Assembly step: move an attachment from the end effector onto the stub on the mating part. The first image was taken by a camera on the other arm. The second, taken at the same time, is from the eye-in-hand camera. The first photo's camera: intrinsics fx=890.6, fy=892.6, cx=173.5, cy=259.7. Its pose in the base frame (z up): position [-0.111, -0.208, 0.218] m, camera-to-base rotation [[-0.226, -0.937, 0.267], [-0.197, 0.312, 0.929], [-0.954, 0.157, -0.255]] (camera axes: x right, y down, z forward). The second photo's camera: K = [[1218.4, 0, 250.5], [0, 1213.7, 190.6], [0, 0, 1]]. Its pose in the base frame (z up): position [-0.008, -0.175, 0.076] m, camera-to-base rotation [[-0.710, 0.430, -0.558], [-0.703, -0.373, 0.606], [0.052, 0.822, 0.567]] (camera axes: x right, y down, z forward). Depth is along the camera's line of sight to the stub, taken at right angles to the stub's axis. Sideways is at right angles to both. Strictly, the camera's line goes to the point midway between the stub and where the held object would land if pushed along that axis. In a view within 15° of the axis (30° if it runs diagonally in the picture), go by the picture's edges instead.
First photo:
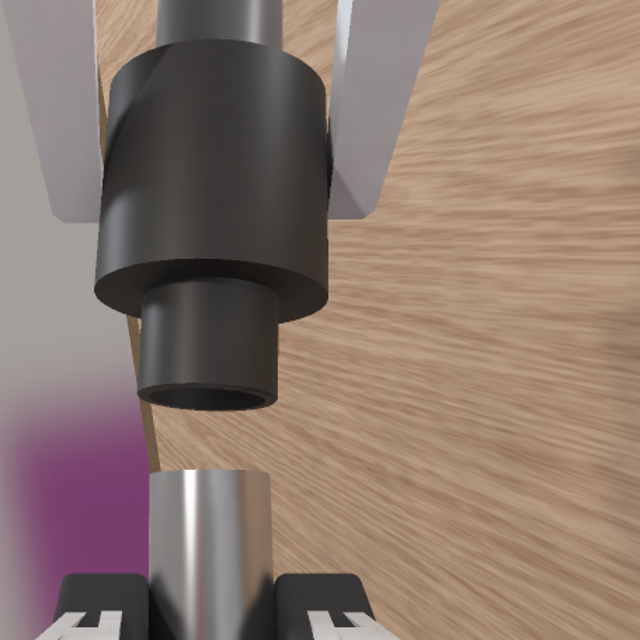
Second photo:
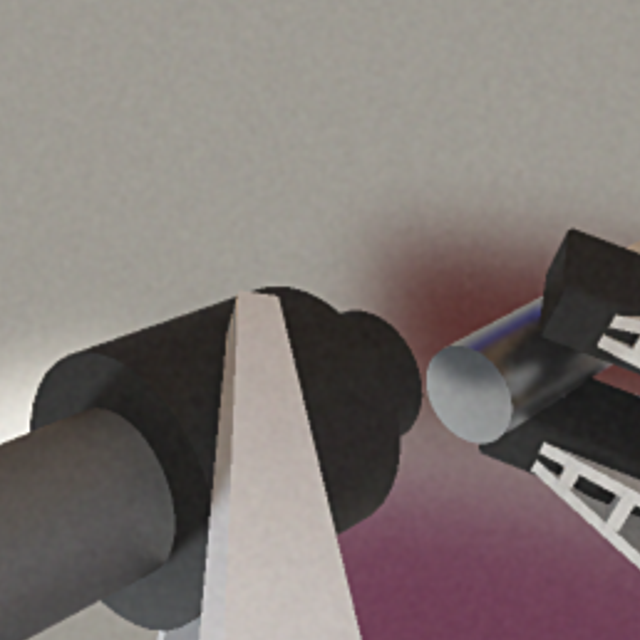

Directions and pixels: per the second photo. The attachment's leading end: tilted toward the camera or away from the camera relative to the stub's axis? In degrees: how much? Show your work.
If it were straight, the attachment would be seen about 46° from end-on
It's seen about 44° from end-on
Its tail end leans 46 - 44 = 2° toward the camera, so its leading end points away from the camera
So: Away, 2 degrees
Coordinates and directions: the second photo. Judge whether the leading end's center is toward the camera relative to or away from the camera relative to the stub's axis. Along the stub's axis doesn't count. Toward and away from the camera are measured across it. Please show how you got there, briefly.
The second photo: leading end at [368, 375], stub at [467, 394]
The first photo: leading end at [207, 399], stub at [209, 475]
Let g be the gap along the axis, d the offset away from the second photo's camera, and s the offset downward in the second photo
s ≈ -8.4 mm
In the second photo it looks 9.8 mm out along the axis: 0.67 g + 0.74 d + 0.03 s = 9.8
In the first photo it looks 9.3 mm out along the axis: 1.0 g - 0.04 d + 0.08 s = 9.3
Solving: g = 10.1 mm, d = 4.4 mm
So: Away
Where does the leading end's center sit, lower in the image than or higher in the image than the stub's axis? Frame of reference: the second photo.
Higher
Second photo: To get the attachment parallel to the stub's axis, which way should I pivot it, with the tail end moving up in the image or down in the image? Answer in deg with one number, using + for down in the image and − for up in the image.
2
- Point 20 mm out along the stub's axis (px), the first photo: [207, 304]
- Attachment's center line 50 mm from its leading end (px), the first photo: [218, 56]
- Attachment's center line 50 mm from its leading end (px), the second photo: [62, 516]
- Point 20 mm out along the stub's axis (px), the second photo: [372, 450]
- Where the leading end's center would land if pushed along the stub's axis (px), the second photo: [415, 350]
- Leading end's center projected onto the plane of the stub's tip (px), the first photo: [208, 481]
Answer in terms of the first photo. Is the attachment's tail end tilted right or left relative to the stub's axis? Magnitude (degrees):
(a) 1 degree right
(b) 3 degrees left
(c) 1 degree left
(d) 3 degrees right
d
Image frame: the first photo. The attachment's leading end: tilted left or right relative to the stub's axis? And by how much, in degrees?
Left, 3 degrees
